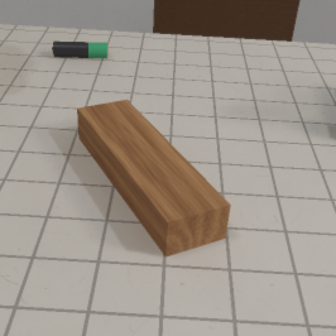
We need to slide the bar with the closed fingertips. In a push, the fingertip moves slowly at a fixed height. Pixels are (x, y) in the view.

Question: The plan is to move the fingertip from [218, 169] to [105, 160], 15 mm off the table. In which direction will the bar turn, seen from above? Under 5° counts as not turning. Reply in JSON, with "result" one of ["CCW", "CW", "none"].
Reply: {"result": "CW"}
